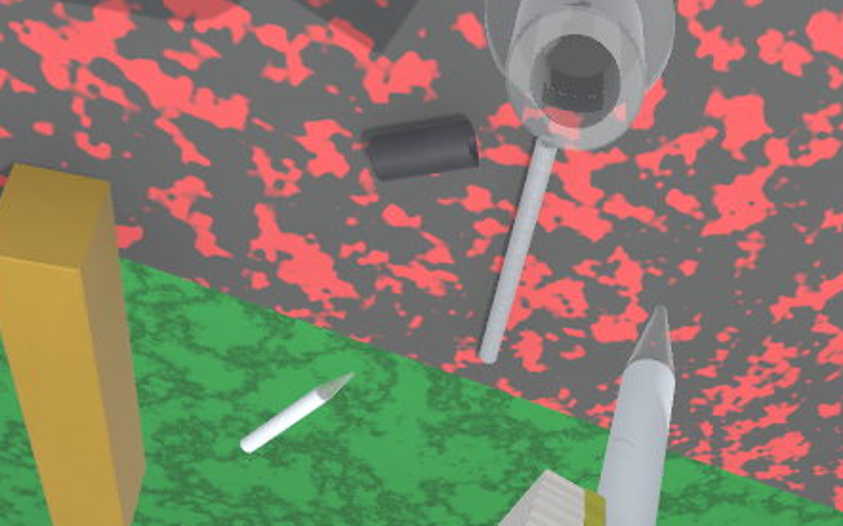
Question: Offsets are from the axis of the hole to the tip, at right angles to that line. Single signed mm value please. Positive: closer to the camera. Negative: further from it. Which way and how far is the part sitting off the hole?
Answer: -27.6

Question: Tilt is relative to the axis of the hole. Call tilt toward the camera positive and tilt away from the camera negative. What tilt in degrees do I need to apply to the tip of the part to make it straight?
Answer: +3°

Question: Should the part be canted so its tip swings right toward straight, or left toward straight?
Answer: Left

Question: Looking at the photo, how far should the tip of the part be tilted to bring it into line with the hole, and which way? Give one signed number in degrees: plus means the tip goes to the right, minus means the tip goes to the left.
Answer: -7°

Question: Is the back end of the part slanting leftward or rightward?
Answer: It slants leftward.

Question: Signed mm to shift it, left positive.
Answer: 9.9 mm

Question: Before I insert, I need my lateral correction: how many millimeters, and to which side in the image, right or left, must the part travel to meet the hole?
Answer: 9.9 mm, left
